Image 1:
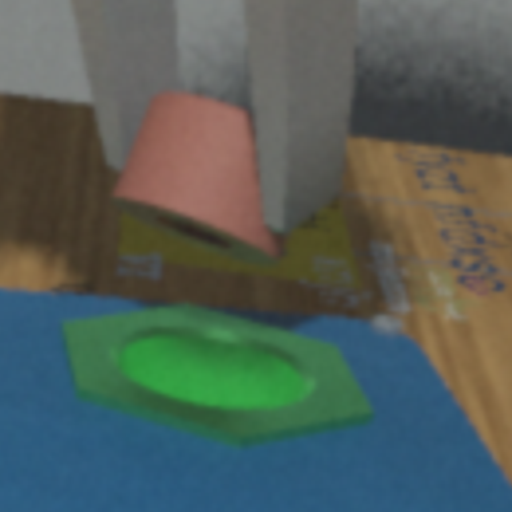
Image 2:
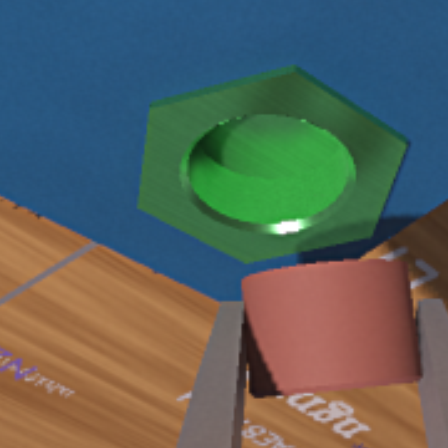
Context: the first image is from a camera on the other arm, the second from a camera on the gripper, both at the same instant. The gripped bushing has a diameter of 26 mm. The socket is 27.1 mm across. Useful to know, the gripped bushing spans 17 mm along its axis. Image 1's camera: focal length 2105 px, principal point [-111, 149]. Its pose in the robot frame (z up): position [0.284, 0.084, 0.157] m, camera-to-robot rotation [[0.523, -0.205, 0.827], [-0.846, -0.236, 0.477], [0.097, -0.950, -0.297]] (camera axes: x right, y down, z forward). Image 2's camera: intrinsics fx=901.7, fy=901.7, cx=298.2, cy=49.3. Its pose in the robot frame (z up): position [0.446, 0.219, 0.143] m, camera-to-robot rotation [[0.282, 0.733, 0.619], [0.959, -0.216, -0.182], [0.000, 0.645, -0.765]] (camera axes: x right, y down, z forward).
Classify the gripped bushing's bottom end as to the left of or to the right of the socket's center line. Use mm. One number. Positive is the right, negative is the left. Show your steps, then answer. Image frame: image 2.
Leading end at [324, 273], socket at [267, 177]
Gap along the axis ≈ 16.9 mm
Pushed straight in, it lands at [322, 190]
Its miss has a component of 54.7 px to the right
Scale that way ≈ 5.94 px/mm
Offset = 54.7 / 5.94 = 9.2 mm
So: 9.2
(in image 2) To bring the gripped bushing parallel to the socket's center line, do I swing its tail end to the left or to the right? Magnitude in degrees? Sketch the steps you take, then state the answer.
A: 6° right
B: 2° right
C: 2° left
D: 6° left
Leading end at [324, 273]
10 mm back along its center line: [331, 340]
If it were straight, that would be at [326, 330]
The difference has a component of 6.4 px to the right
At about 6.71 px/mm, that's 6.4 / 6.71 = 1.0 mm
Its tail end leans asin(1.0 / 10) = 6° that way, so its leading end points to the left
So: D
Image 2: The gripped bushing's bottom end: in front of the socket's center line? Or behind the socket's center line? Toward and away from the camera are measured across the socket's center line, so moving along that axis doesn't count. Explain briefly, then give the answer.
Image 2: leading end at [324, 273], socket at [267, 177]
Image 1: leading end at [194, 232], socket at [212, 365]
Let g be the gap along the axis, d the offset away from image 2's camera, and s the offset to the right in image 2
s ≈ 9.2 mm
In image 2 it looks 14.5 mm out along the axis: 0.75 g + 0.67 d - 0.03 s = 14.5
In image 1 it looks -5.5 mm across the axis (right is positive): 0.6 d - 0.8 s = -5.5
Solving: g = 16.9 mm, d = 3.1 mm
So: Behind
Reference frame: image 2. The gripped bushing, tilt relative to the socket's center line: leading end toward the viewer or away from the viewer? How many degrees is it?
29° toward
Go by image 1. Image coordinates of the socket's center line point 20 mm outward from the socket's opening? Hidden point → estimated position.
[232, 235]
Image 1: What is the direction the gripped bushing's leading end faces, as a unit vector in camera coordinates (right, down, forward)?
[-0.38, 0.92, -0.13]
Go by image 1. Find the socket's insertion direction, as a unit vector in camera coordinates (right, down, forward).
[-0.10, 0.95, 0.30]
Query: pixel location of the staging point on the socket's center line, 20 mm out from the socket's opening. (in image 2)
[264, 277]
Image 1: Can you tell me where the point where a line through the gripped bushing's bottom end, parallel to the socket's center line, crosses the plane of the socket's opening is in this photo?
[178, 339]
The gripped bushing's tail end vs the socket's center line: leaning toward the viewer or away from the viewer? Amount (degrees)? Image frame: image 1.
27° away
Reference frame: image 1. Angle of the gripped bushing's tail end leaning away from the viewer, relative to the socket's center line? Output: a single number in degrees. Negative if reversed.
27
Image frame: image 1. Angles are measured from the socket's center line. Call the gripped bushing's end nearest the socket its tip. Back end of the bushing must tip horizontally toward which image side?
Left
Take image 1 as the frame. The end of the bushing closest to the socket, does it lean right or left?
It leans left.
